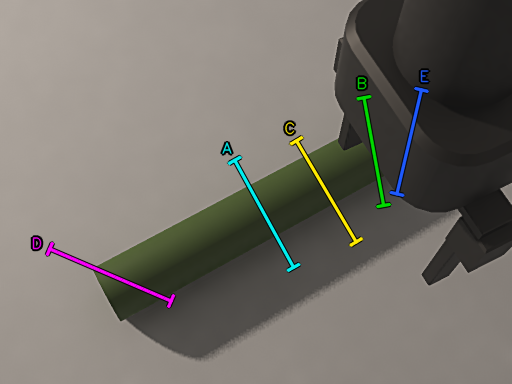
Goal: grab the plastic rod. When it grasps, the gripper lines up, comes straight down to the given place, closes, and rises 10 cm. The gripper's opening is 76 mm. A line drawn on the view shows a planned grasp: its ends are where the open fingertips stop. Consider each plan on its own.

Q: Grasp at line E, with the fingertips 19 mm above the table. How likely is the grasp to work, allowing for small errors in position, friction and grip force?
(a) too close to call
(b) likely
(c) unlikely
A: c

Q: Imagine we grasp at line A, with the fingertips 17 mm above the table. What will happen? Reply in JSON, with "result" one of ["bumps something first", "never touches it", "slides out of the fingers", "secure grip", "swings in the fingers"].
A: {"result": "secure grip"}

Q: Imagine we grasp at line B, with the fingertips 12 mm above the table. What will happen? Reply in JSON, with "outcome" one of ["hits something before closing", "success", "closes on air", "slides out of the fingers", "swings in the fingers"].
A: {"outcome": "swings in the fingers"}

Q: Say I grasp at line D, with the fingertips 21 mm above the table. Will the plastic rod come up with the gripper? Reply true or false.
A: false
